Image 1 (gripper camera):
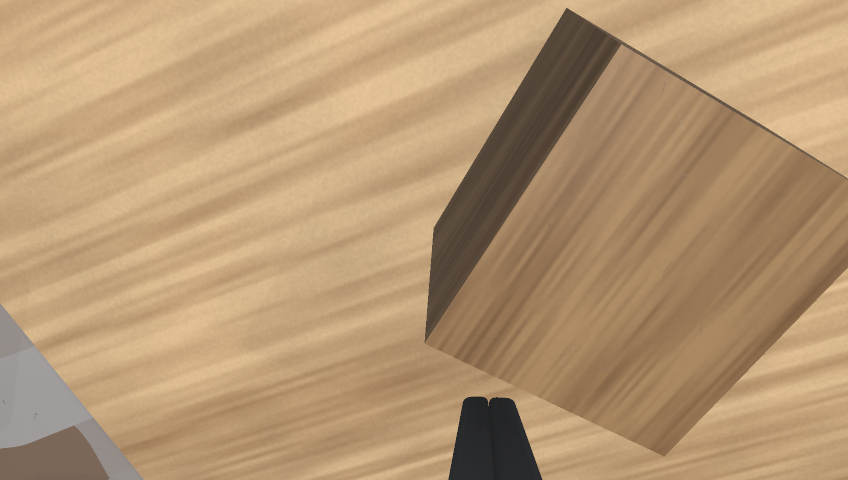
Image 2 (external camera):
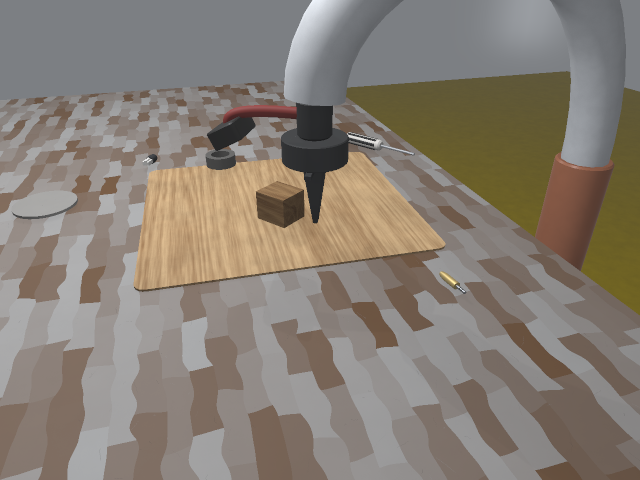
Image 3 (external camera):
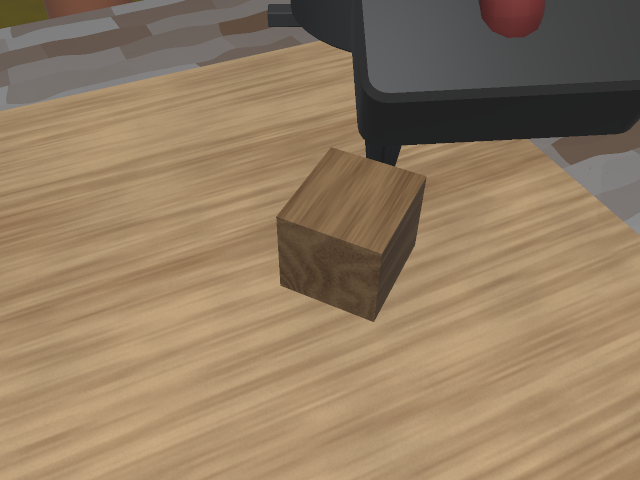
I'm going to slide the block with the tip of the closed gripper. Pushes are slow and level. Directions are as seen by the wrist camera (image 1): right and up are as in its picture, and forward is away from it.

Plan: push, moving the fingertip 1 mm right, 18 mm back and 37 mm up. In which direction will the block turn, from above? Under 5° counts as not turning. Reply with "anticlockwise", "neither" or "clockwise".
clockwise

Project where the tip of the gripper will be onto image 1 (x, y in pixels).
(500, 243)

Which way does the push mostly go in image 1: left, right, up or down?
up
